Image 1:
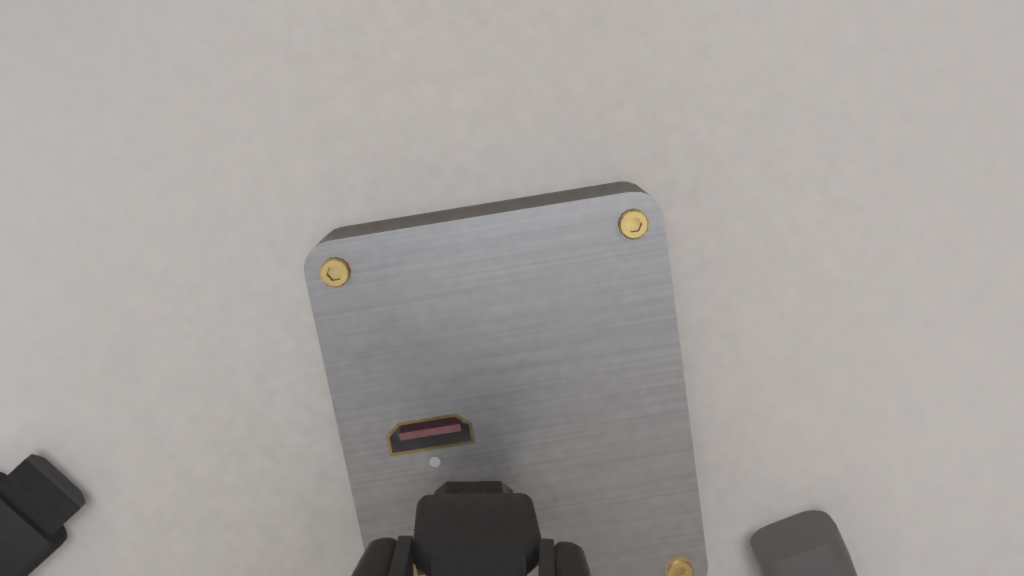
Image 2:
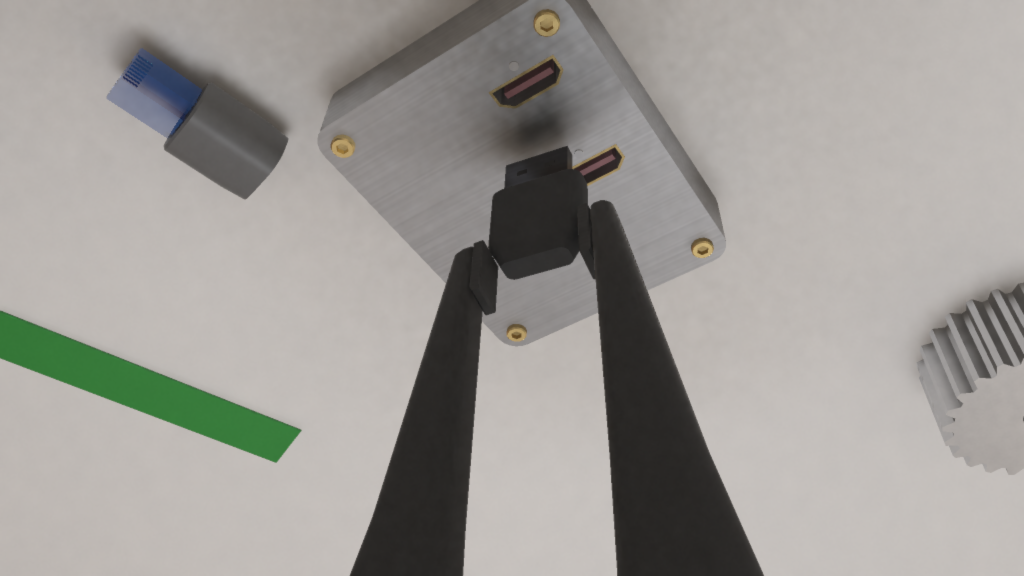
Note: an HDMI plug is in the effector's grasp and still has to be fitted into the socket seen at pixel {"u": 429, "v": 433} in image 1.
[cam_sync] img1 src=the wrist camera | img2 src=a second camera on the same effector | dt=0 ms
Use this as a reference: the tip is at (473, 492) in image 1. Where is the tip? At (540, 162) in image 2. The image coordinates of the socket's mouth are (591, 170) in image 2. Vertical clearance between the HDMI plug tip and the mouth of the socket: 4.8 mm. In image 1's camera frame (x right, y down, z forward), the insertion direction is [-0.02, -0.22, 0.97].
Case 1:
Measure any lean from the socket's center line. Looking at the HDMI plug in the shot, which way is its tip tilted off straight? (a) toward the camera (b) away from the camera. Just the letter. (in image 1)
b
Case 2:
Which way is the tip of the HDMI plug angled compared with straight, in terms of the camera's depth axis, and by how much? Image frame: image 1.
Away from the camera, 5°
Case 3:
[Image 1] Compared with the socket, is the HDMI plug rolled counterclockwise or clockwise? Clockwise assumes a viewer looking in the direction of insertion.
clockwise
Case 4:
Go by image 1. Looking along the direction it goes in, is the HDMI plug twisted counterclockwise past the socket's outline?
No.
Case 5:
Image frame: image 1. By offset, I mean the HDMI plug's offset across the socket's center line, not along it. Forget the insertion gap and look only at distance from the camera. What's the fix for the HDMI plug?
Move it toward the camera.
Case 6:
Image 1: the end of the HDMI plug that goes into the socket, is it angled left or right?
left
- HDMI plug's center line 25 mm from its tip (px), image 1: (477, 553)
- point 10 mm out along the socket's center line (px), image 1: (425, 456)
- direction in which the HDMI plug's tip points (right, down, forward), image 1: [-0.07, -0.15, 0.99]
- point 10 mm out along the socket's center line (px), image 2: (593, 197)
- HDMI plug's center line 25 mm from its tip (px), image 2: (537, 246)
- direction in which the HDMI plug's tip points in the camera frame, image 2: [0.04, -0.73, 0.68]
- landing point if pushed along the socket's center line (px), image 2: (540, 149)
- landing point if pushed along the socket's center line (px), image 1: (474, 481)
